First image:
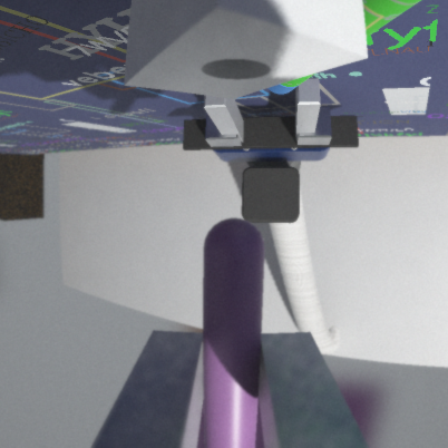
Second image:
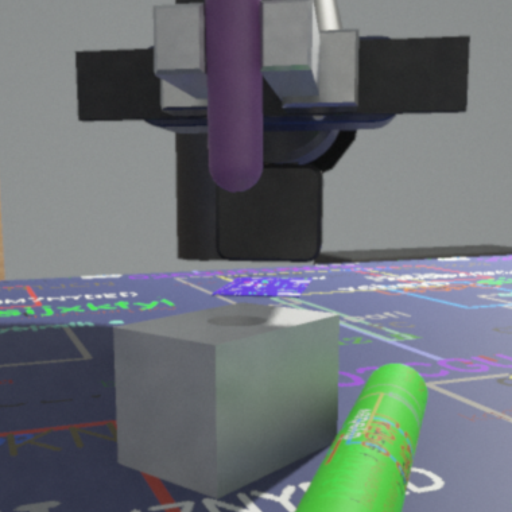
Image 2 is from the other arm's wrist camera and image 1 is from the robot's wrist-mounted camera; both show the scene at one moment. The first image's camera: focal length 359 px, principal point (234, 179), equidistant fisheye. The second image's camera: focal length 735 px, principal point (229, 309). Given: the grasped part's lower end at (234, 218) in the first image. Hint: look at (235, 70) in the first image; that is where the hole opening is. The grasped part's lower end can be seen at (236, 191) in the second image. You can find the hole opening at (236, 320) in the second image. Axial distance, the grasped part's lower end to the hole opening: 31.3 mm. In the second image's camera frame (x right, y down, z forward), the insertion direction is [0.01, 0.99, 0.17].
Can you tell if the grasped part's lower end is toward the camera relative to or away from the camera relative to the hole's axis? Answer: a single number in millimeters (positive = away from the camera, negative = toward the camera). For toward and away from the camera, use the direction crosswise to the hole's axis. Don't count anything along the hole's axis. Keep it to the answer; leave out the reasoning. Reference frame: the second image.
-0.2
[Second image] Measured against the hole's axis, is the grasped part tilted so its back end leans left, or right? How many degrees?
left, 0.5 deg
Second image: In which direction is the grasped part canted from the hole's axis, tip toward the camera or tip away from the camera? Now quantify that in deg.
toward, 0.8 deg
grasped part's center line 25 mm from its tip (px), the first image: (232, 331)
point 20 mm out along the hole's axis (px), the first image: (234, 163)
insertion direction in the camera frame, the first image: [0.01, -1.00, 0.00]
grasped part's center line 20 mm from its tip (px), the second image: (234, 105)
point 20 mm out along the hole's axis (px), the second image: (236, 239)
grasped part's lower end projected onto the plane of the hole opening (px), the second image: (237, 320)
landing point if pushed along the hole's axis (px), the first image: (236, 70)
